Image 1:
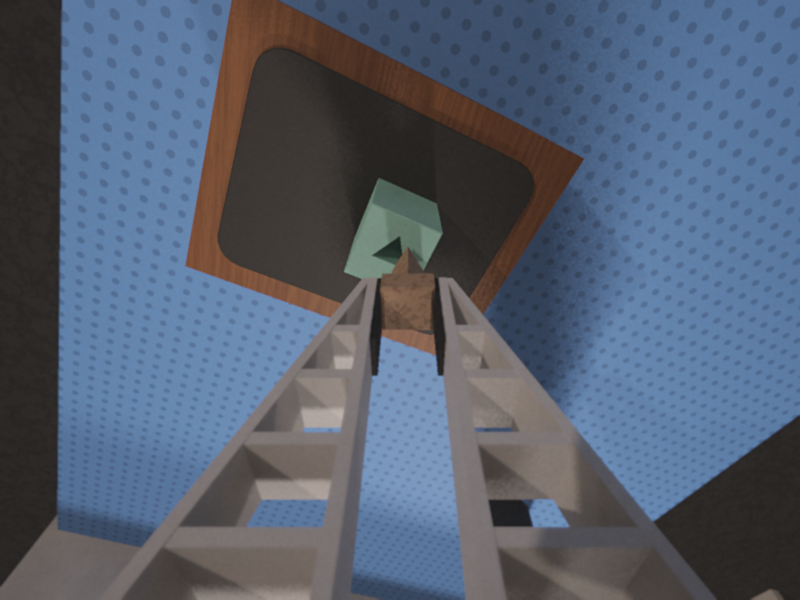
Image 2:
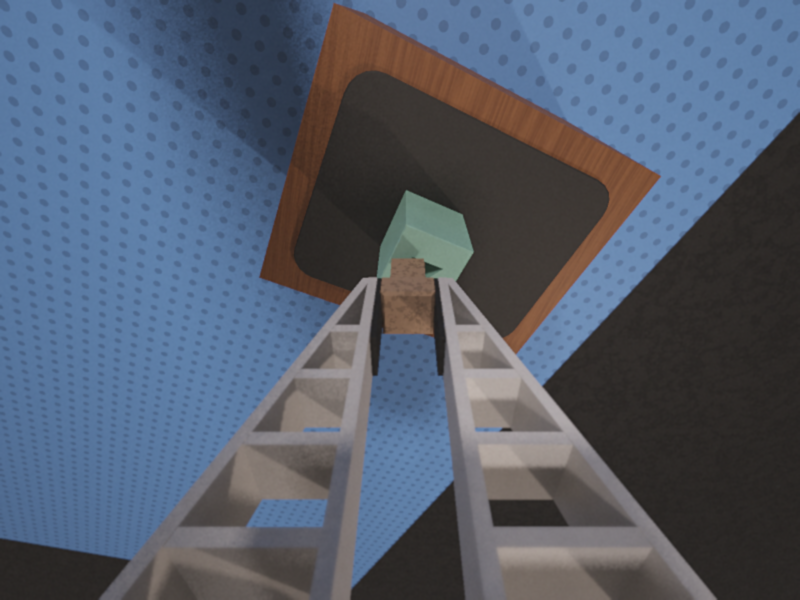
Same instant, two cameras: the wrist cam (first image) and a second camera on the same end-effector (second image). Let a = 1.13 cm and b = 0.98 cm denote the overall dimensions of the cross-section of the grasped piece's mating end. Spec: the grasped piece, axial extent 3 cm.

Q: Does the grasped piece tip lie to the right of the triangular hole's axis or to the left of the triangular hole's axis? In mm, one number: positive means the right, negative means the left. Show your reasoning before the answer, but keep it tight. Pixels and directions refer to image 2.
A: Tip at (407, 266), triangular hole at (423, 270)
Gap along the axis ≈ 1.7 mm
Pushed straight in, it lands at (407, 264)
Its miss has a component of 15.2 px to the left
Scale that way ≈ 2.78 px/mm
Offset = 15.2 / 2.78 = 5.5 mm
Final answer: -5.5

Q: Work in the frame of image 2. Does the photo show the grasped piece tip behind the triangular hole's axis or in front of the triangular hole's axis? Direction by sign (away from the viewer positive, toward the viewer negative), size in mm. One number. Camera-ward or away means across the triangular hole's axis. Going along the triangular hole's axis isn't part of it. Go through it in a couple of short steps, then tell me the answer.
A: Image 2: tip at (407, 266), triangular hole at (423, 270)
Image 1: tip at (407, 262), triangular hole at (391, 253)
Let g be the gap along the axis, d the offset away from image 2's camera, and s the offset to the right in image 2
s ≈ -5.5 mm
In image 2 it looks -1.9 mm out along the axis: 0.52 g + 0.86 d + 0.03 s = -1.9
In image 1 it looks 2.7 mm out along the axis: 0.42 g - 0.9 d + 0.14 s = 2.7
Solving: g = 1.7 mm, d = -3.1 mm
Final answer: -3.1

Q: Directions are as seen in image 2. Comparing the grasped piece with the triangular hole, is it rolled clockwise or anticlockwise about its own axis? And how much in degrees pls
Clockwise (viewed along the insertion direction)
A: 24° anticlockwise

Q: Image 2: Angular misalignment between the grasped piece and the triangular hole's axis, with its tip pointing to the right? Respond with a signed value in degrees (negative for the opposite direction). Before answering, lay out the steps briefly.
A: Tip at (407, 266)
20 mm back along its center line: (407, 297)
If it were straight, that would be at (407, 298)
The difference has a component of 0.1 px to the left
At about 3.2 px/mm, that's 0.1 / 3.2 = 0.0 mm
Its rear end leans asin(0.0 / 20) = 0° that way
Final answer: 0
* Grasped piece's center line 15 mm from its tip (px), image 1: (407, 284)
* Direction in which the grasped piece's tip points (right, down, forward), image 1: [0.00, -0.53, 0.85]
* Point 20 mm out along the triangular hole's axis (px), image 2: (425, 303)
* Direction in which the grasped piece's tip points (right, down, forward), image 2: [0.00, -0.53, 0.85]
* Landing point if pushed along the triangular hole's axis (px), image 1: (407, 260)

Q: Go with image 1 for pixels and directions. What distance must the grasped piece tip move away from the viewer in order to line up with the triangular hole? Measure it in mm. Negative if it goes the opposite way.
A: -2.5

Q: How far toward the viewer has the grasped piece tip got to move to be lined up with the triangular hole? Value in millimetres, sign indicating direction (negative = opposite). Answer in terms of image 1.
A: 2.5
